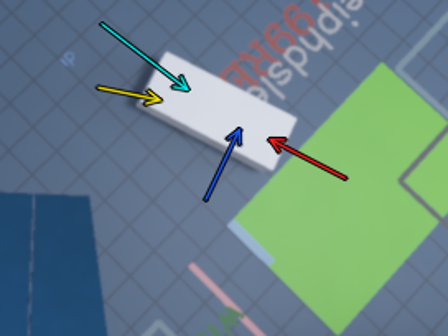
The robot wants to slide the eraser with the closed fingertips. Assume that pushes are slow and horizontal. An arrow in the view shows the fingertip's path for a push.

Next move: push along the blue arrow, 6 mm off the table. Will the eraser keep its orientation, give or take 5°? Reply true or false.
false
